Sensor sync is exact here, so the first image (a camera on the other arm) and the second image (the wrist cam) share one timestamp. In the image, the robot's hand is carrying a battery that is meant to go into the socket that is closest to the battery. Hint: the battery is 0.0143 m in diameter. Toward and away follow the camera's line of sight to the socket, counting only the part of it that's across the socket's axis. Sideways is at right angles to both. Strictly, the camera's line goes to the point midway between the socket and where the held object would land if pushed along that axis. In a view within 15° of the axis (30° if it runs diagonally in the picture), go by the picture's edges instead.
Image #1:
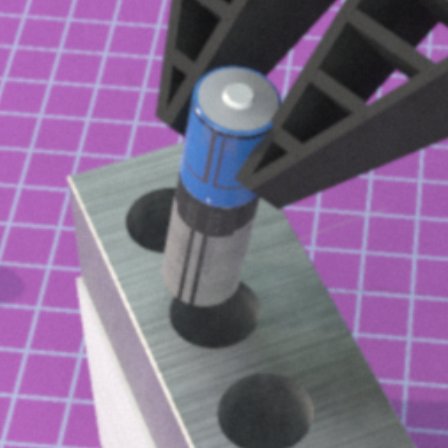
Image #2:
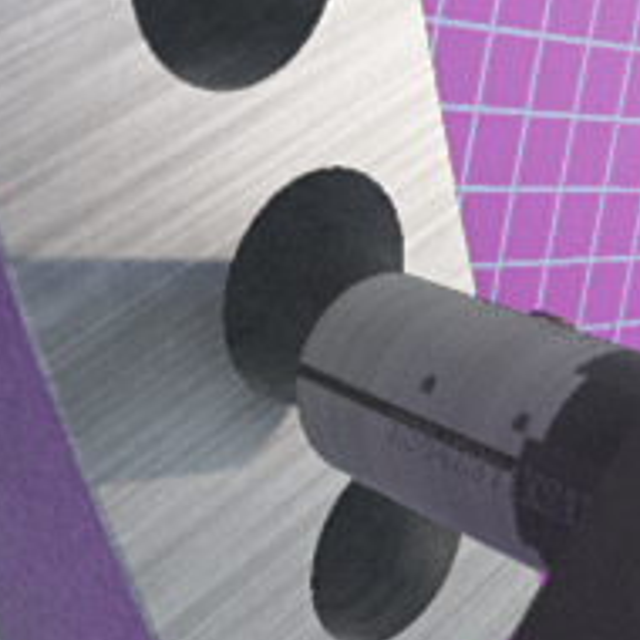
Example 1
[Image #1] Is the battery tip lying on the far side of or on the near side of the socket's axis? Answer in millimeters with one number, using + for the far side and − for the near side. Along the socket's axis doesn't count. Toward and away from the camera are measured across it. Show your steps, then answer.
Image #1: tip at (200,274), socket at (215,311)
Image #2: tip at (381,374), socket at (318,287)
Let g be the gap along the axis, d the offset away from image #1's camera, and s the offset to the right in image #1
s ≈ -2.2 mm
In image #1 it looks 6.9 mm out along the axis: 0.61 g + 0.79 d = 6.9
In image #2 it looks 3.9 mm across the axis (down is positive): 0.88 d + 0.47 s = 3.9
Solving: g = 4.1 mm, d = 5.6 mm
Answer: 5.6
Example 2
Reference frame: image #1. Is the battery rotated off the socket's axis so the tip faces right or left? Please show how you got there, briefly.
Tip at (200,274)
50 mm back along its center line: (238,99)
If it were straight, that would be at (188,77)
The difference has a component of 48.0 px right
At about 6.28 px/mm, that's 48.0 / 6.28 = 7.6 mm
Its rear end leans asin(7.6 / 50) = 9° that way, so its tip points left
Answer: Left
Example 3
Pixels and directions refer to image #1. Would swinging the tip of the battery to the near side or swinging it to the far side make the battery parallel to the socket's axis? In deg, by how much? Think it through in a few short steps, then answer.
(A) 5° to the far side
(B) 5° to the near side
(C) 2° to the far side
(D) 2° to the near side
Tip at (200,274)
50 mm back along its center line: (238,99)
If it were straight, that would be at (188,77)
The difference has a component of 20.4 px to the near side
At about 4.4 px/mm, that's 20.4 / 4.4 = 4.6 mm
Its rear end leans asin(4.6 / 50) = 5° that way, so its tip points to the far side
Answer: B
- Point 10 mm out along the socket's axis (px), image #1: (213,277)
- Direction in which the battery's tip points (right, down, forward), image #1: [-0.18, 0.61, 0.77]
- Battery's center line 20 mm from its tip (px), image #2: (583,459)
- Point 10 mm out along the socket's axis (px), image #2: (425,330)
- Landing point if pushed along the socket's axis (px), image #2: (340,356)
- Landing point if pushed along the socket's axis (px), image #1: (201,288)
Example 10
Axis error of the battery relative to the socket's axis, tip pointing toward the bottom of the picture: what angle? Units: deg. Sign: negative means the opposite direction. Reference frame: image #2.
0
